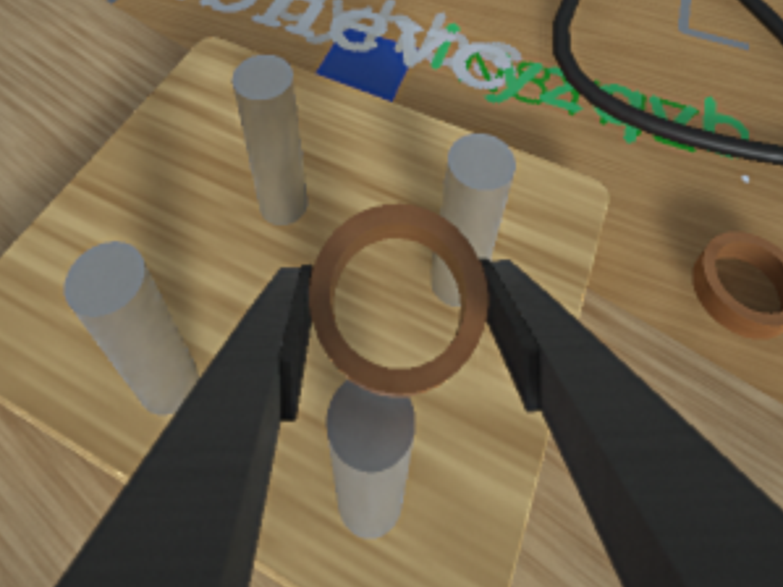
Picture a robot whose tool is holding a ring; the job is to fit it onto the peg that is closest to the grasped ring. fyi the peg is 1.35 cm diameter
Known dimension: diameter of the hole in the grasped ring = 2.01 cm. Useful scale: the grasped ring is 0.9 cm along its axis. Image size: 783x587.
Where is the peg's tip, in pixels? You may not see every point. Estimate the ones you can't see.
(370, 420)
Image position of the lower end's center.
(396, 303)
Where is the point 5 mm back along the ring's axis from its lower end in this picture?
(397, 297)
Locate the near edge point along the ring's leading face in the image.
(392, 397)
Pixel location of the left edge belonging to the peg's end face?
(326, 416)
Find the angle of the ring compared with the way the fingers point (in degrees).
31
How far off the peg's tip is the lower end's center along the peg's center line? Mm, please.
7.7 mm
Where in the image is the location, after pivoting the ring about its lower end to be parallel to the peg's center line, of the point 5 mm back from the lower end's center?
(397, 289)
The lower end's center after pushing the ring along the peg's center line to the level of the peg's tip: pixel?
(395, 322)
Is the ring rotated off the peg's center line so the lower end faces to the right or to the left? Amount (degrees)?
0°
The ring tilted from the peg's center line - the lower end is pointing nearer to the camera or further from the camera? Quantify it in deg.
14° further
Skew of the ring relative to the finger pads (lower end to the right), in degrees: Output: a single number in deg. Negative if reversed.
1
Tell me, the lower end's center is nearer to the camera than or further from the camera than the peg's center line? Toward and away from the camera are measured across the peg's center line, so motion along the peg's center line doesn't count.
further
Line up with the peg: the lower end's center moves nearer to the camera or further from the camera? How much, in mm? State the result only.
14.7 mm nearer
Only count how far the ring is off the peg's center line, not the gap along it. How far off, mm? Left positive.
-3.1 mm
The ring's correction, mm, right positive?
-3.1 mm
